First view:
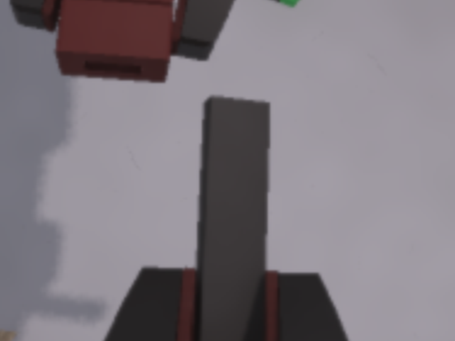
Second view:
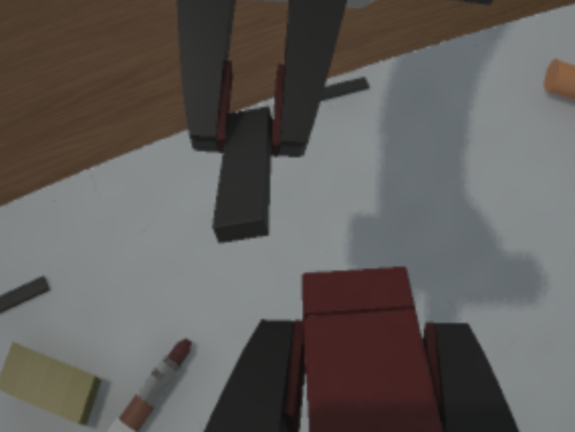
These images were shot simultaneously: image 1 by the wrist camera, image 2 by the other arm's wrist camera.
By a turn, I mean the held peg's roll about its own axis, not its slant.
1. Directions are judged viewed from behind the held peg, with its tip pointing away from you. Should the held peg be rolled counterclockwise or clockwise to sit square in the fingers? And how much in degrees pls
Counterclockwise, 16°
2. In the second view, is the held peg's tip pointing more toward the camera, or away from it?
Toward
